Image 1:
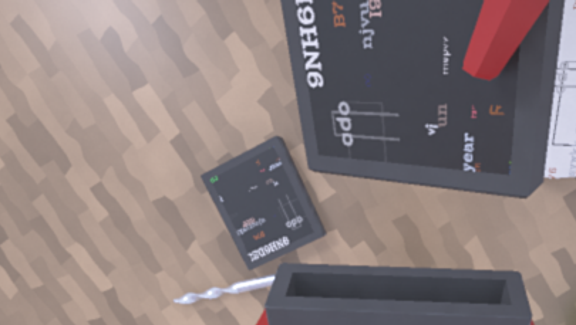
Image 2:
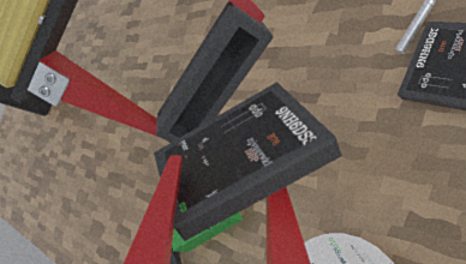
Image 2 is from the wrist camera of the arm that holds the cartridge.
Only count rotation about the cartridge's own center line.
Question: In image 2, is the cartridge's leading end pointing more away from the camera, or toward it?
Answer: away
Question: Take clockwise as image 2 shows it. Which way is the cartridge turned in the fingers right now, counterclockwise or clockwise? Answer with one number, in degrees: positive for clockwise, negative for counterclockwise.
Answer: -28
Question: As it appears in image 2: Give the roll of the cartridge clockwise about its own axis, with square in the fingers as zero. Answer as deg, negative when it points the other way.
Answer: -28
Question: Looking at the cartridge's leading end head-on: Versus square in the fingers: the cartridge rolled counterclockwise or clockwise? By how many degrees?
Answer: clockwise, 28°
